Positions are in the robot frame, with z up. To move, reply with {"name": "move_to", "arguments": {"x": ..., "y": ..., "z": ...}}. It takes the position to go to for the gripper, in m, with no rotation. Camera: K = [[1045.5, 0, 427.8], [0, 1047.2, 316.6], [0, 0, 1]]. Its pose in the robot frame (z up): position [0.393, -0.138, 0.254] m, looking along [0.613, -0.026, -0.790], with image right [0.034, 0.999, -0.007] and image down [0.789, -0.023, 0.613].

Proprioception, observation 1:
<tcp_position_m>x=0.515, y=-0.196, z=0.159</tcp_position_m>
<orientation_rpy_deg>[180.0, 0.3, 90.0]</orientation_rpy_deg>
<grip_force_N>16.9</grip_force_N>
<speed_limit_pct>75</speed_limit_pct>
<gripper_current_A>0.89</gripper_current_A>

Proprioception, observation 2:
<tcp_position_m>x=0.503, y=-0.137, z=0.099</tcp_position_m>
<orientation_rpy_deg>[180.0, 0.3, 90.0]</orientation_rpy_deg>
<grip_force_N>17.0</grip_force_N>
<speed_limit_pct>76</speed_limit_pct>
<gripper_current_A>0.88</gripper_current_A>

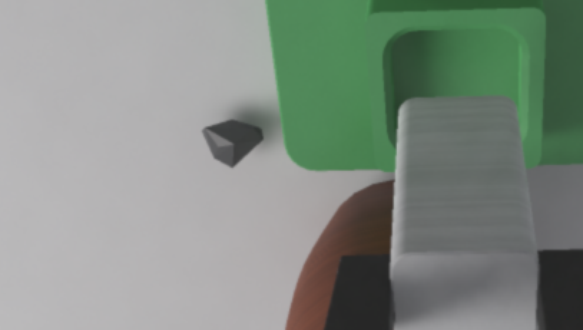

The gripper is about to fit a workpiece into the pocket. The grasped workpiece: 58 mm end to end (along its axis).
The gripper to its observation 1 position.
{"name": "move_to", "arguments": {"x": 0.515, "y": -0.196, "z": 0.159}}
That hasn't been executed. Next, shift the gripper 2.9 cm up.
{"name": "move_to", "arguments": {"x": 0.503, "y": -0.137, "z": 0.128}}
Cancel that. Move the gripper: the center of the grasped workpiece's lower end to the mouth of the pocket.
{"name": "move_to", "arguments": {"x": 0.502, "y": -0.137, "z": 0.075}}
